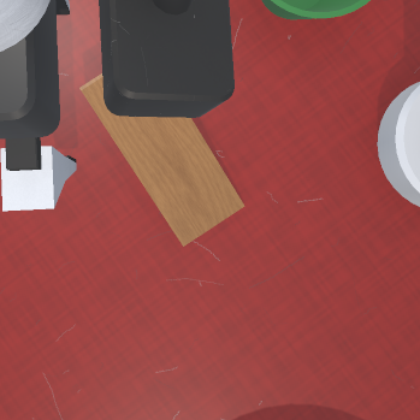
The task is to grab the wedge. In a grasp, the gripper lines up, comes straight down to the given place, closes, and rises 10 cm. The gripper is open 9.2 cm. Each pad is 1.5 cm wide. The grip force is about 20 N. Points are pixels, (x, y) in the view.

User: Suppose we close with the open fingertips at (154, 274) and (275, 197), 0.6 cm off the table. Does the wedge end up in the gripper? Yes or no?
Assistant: No
